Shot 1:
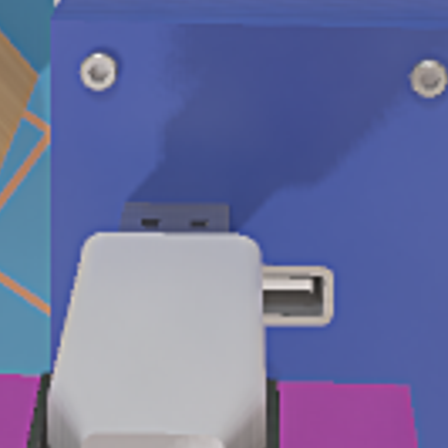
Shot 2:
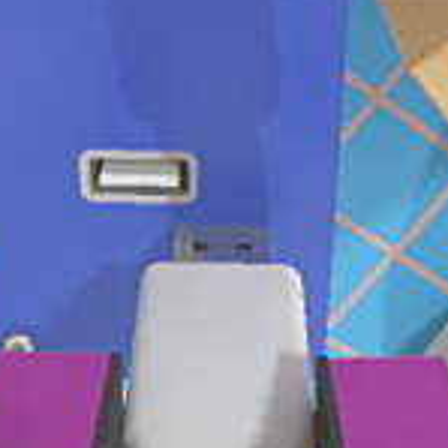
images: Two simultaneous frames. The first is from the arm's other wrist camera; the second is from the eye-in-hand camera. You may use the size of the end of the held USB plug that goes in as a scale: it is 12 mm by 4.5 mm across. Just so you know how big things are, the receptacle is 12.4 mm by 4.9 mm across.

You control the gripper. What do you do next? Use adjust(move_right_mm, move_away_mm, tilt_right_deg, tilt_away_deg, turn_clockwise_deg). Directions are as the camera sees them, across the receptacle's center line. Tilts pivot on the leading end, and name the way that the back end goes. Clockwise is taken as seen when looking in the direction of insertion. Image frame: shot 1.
adjust(10.7, 8.3, 0, 1, 0)
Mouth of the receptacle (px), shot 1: (268, 294)
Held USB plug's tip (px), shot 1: (176, 221)
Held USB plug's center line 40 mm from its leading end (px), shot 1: (157, 415)
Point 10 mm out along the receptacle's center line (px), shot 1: (270, 340)
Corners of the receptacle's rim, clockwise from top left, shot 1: (214, 272), (324, 275), (323, 316), (213, 313)
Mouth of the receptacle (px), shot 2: (138, 176)
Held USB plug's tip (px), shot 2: (222, 238)
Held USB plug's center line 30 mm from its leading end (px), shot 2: (219, 387)
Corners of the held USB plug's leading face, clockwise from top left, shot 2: (175, 222), (270, 224), (269, 254), (175, 252)
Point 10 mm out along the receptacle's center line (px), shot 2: (132, 215)
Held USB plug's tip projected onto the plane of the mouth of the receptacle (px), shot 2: (222, 237)
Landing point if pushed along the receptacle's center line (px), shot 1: (176, 221)
